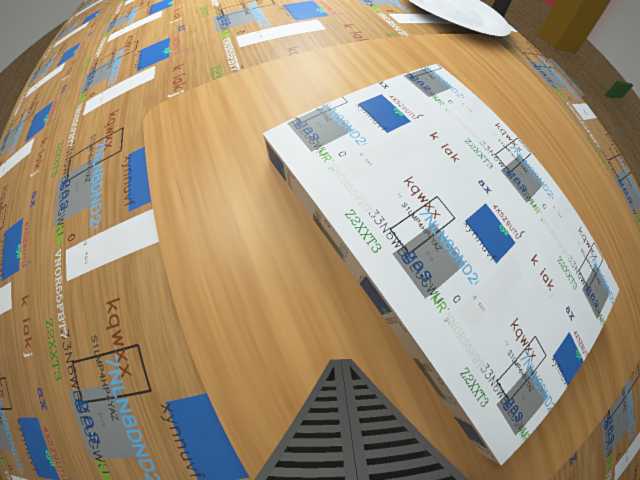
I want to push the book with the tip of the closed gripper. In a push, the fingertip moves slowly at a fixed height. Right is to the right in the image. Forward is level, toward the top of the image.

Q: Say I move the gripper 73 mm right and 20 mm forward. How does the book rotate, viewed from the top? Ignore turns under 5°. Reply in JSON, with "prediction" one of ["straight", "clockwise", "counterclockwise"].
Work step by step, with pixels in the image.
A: The push goes from [340, 374] to [486, 317].
In the image, it goes mostly right.
The center of mass is at [479, 226].
The push's line passes below the center of mass.
Pushing right, below the center of mass, turns it counterclockwise.
Answer: {"prediction": "counterclockwise"}
